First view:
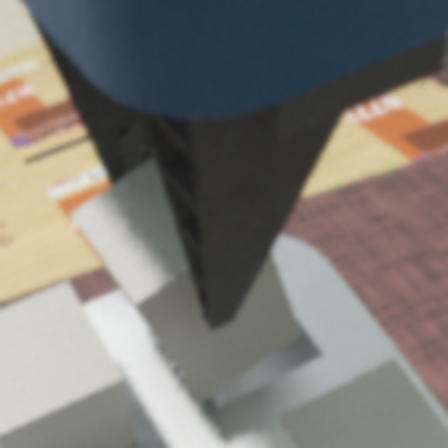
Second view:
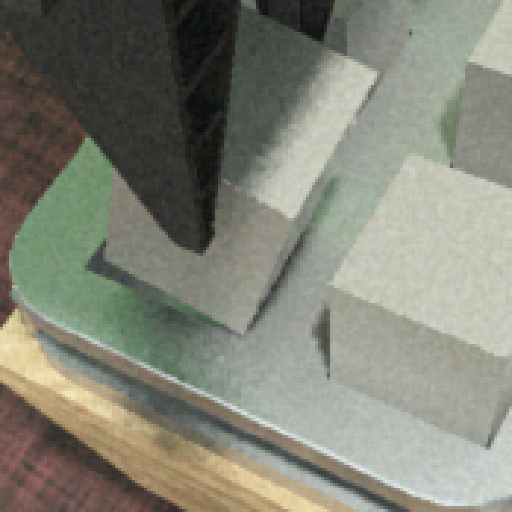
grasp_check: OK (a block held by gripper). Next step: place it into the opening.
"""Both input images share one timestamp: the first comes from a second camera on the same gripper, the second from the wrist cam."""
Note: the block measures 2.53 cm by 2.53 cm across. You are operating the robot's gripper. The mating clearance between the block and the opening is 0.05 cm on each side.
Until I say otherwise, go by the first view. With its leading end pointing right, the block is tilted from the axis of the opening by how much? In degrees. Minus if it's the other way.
15
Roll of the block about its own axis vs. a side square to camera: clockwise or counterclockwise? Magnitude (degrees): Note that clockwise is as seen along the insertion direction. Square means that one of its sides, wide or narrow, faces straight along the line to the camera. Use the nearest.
Counterclockwise, 9°
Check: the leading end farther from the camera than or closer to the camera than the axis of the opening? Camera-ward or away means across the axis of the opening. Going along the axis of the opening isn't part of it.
Closer
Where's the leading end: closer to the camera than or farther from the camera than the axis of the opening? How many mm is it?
Closer, 2 mm
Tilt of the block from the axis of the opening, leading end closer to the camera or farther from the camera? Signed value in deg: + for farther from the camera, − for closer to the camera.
7
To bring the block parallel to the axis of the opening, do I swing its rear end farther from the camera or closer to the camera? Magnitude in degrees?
Farther, 7°
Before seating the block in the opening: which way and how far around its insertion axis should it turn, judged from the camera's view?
clockwise 2°
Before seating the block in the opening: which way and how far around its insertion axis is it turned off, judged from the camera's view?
counterclockwise 2°
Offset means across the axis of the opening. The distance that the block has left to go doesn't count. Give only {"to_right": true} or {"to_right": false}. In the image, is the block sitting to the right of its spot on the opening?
{"to_right": false}
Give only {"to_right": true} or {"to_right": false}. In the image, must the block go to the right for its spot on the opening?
{"to_right": true}
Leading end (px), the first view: [219, 327]
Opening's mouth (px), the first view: [241, 335]
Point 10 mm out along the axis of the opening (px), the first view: [242, 308]
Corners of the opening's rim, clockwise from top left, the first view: [160, 316], [261, 271], [324, 355], [218, 406]
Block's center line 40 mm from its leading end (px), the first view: [162, 219]
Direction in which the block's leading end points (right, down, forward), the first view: [0.35, 0.43, 0.83]
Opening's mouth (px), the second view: [190, 238]
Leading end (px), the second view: [210, 235]
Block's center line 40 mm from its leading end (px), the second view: [249, 102]
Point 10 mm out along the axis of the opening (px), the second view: [184, 202]
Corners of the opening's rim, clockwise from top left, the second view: [164, 157], [297, 209], [219, 329], [83, 267]
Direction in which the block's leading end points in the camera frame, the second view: [-0.08, 0.38, 0.92]
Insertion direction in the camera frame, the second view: [0.13, 0.53, 0.84]
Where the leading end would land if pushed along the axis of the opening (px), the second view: [213, 254]
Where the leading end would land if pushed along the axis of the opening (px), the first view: [218, 341]
